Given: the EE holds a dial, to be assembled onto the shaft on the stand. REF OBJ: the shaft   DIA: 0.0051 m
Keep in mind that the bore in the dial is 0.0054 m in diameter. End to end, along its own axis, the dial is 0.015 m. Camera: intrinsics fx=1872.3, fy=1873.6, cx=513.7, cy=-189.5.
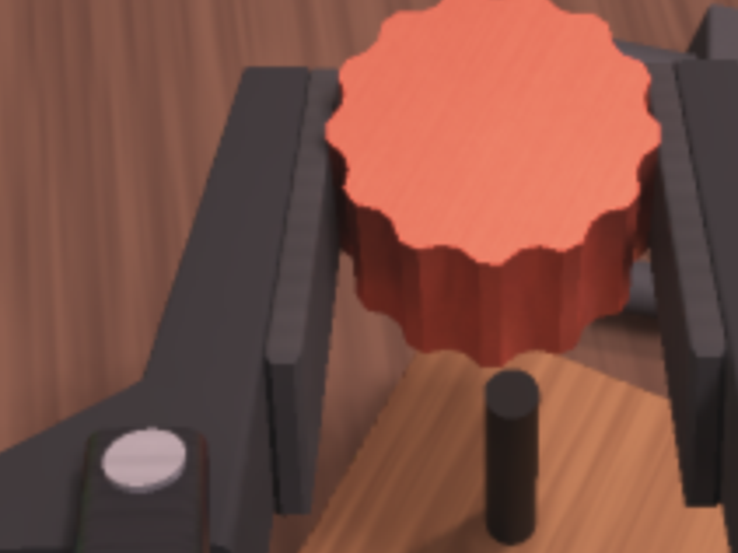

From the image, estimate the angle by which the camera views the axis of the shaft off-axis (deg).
32 degrees
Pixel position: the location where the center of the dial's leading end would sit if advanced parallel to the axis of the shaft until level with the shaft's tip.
(494, 418)
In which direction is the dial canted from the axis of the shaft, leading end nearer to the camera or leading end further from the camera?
further
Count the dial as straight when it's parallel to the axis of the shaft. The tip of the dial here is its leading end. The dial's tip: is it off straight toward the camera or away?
Away, by 5°.
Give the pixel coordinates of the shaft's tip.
(511, 393)
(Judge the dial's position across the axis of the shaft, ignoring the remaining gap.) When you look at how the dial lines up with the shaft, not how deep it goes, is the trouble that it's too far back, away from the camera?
No
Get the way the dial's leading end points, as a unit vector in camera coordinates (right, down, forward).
[0.00, 0.70, 0.71]
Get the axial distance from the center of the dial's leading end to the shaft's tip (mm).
28.1 mm
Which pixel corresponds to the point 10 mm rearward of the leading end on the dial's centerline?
(493, 154)
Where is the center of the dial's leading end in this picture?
(494, 225)
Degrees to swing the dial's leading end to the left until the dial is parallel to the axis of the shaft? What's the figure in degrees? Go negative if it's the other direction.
0
